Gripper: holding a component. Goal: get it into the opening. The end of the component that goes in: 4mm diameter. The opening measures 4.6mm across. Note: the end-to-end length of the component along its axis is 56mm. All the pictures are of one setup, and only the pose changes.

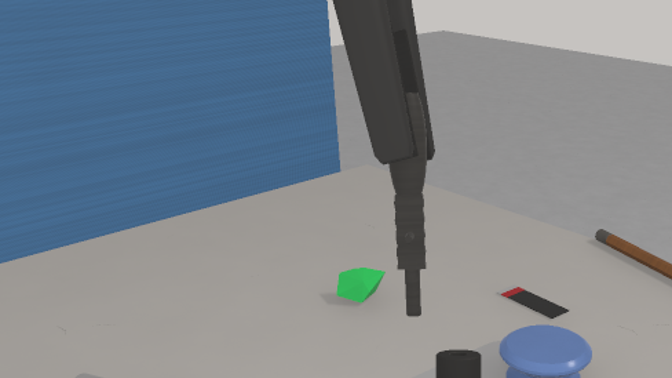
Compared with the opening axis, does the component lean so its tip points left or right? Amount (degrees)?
1° right

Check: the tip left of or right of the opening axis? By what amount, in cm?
1.17 cm left
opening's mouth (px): (458, 353)

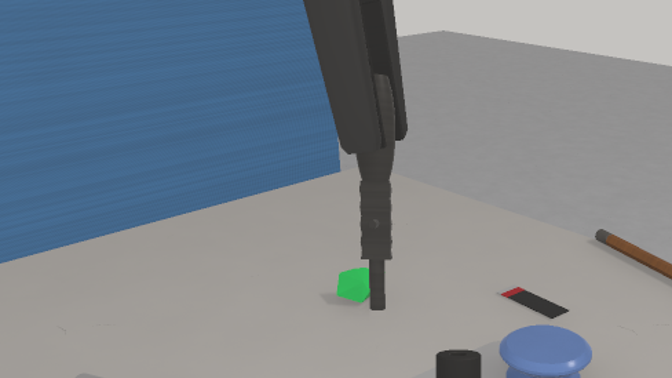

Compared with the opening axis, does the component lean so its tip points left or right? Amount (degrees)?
1° left

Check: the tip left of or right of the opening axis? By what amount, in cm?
2.07 cm left
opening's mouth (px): (458, 353)

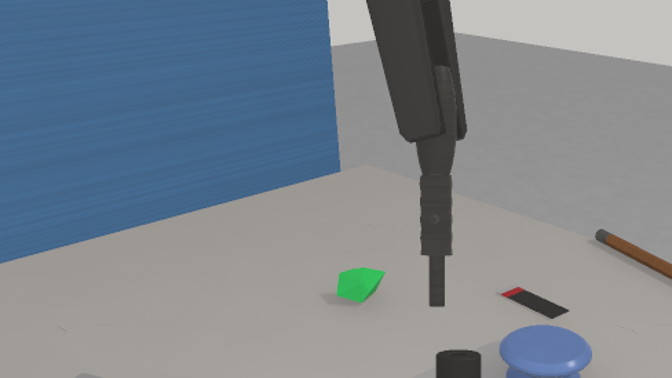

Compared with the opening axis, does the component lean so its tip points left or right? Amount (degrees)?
0°

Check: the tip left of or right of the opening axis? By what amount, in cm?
0.54 cm left
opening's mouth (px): (458, 353)

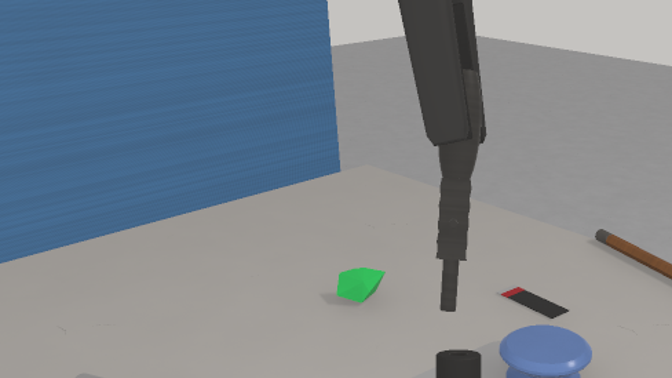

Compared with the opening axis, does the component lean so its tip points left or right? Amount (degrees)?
4° left

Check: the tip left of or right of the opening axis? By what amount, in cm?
0.27 cm left
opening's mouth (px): (458, 353)

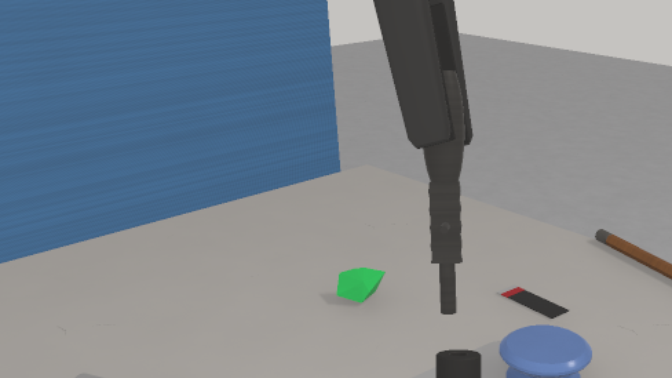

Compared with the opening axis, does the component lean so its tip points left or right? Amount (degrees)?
2° right

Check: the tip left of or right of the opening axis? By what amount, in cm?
0.25 cm left
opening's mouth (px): (458, 353)
